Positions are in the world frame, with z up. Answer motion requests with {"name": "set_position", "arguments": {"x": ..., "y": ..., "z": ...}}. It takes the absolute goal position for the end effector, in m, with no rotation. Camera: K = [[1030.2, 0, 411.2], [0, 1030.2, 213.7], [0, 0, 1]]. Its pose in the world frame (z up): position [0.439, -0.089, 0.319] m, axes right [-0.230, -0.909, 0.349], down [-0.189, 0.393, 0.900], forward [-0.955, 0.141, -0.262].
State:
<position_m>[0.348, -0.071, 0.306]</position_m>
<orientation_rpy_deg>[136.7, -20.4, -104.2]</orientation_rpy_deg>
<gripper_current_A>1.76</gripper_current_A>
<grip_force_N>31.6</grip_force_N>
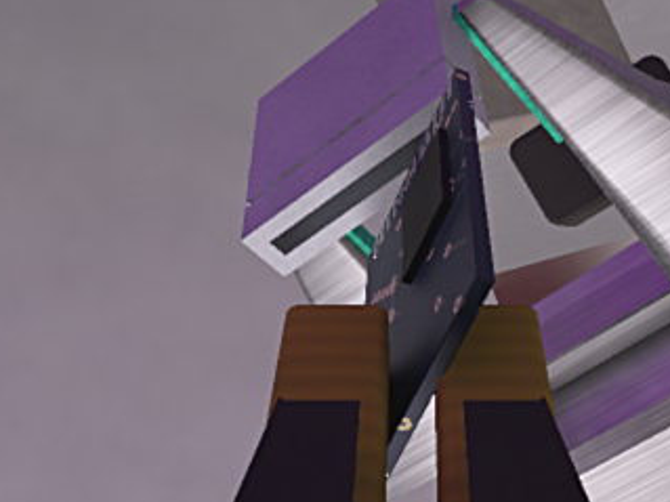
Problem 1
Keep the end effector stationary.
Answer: {"name": "set_position", "arguments": {"x": 0.348, "y": -0.071, "z": 0.306}}
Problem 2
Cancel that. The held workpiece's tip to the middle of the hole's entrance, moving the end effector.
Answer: {"name": "set_position", "arguments": {"x": 0.344, "y": -0.063, "z": 0.304}}
